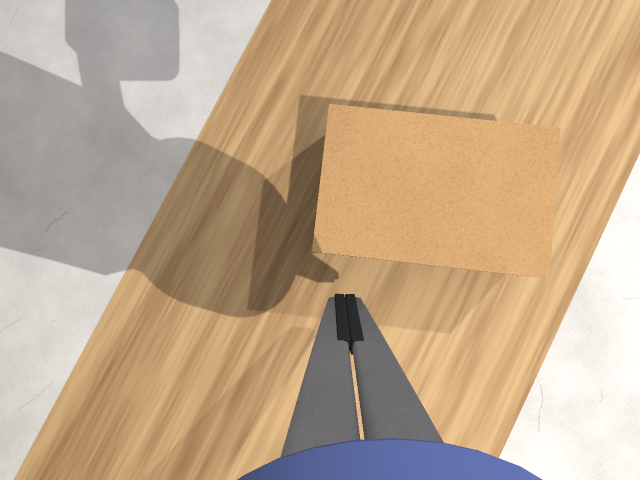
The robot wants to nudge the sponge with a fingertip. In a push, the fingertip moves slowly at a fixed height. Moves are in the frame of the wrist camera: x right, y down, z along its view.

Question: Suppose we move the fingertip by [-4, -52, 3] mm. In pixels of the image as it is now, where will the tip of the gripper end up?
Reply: [335, 193]

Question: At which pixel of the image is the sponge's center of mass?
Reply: [424, 196]

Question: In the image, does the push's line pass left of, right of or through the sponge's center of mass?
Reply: Left of it

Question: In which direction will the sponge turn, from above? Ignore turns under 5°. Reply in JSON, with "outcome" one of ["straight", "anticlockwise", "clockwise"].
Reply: {"outcome": "clockwise"}

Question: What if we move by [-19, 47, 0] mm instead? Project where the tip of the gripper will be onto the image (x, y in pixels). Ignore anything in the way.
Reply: [305, 395]

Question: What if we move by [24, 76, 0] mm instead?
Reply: [393, 454]

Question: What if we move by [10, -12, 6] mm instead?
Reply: [362, 274]

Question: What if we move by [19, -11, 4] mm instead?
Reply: [381, 275]
